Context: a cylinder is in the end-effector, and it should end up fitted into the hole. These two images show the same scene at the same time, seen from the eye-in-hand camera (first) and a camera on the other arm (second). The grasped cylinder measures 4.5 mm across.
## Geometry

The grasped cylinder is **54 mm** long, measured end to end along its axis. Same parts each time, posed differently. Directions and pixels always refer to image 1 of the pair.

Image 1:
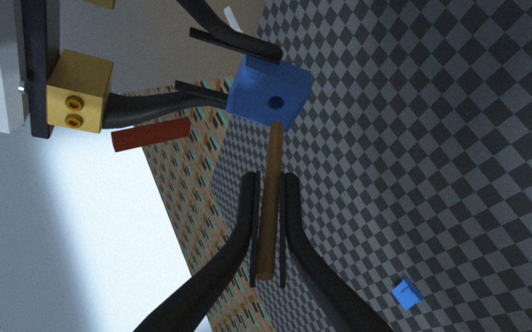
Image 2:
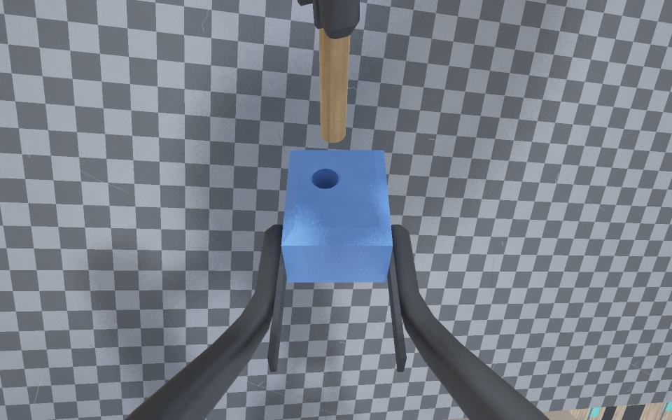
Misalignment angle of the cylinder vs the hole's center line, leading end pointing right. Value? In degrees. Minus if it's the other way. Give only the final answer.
3

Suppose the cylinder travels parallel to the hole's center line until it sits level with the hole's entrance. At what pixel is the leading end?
(277, 108)

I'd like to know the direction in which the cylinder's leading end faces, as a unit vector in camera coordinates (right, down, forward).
[0.08, -0.71, 0.70]

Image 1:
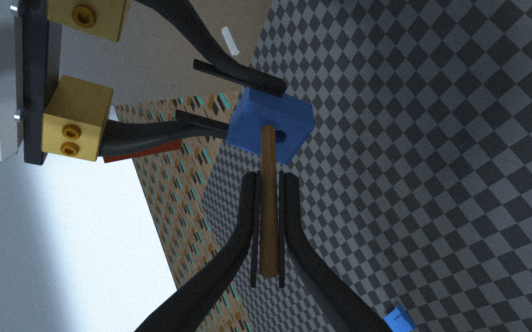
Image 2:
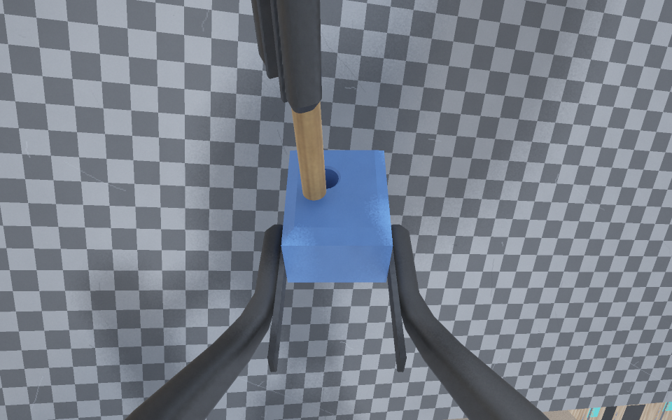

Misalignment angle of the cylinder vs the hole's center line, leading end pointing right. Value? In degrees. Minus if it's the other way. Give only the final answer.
-1

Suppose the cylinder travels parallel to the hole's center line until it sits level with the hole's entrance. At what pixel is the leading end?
(268, 128)

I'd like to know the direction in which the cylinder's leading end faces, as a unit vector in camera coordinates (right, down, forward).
[0.00, -0.67, 0.74]

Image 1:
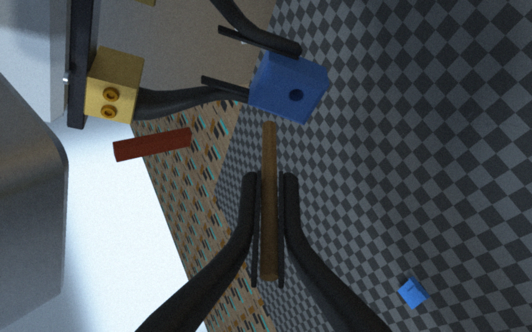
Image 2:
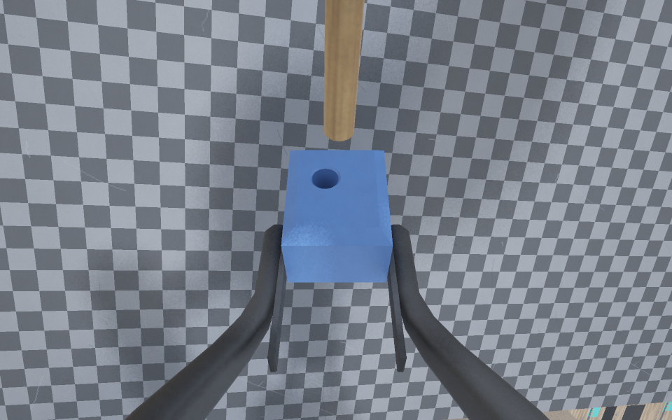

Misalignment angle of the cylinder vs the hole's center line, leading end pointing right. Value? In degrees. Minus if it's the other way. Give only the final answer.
-1

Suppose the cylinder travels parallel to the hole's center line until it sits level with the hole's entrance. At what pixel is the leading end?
(270, 92)

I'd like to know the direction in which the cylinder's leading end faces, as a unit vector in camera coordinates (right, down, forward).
[0.00, -0.72, 0.69]

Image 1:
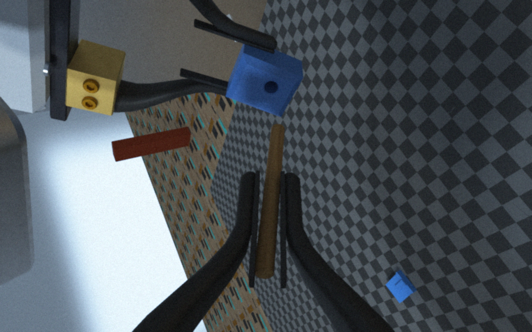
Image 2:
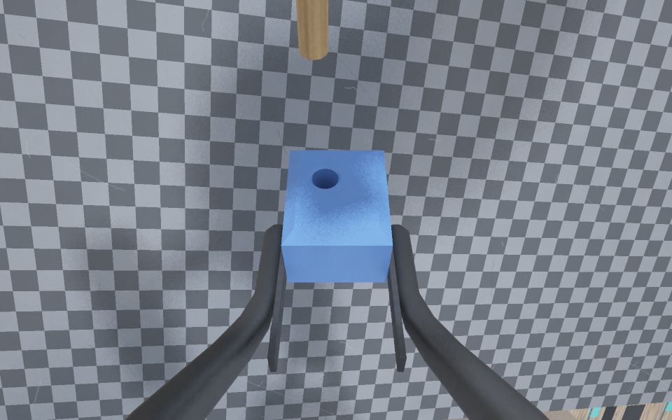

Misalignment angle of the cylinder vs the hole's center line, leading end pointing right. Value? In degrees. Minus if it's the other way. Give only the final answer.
3

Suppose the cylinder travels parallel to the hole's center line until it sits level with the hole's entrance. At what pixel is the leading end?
(278, 87)

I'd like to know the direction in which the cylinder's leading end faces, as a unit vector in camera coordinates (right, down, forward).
[0.08, -0.69, 0.72]

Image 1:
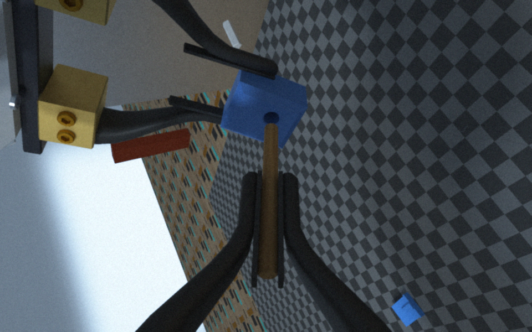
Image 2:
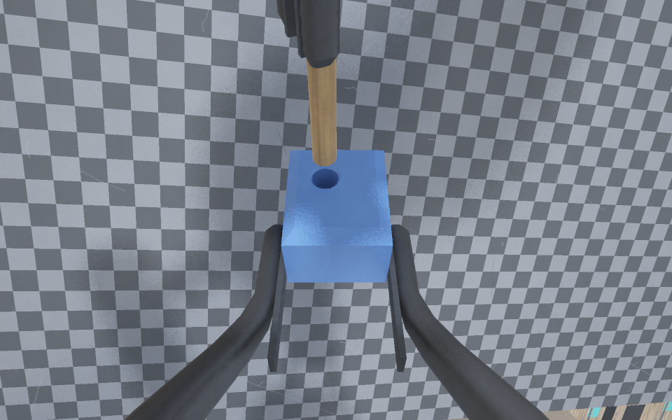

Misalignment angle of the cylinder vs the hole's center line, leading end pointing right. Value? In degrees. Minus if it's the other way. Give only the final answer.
0

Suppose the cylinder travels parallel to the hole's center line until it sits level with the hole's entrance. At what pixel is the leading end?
(271, 119)

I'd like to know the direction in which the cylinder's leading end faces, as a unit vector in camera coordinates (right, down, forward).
[0.02, -0.69, 0.72]

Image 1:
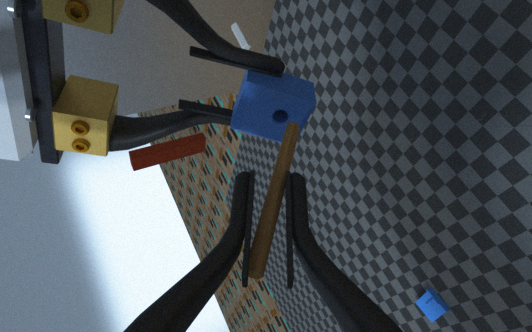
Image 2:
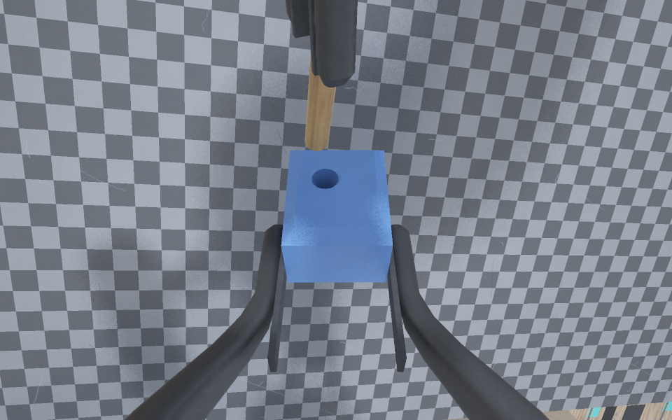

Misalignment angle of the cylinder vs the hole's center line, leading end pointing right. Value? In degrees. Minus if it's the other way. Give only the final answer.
11

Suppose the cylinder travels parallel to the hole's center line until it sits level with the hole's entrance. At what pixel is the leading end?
(292, 116)

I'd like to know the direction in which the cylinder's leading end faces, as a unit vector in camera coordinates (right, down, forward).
[0.22, -0.70, 0.67]
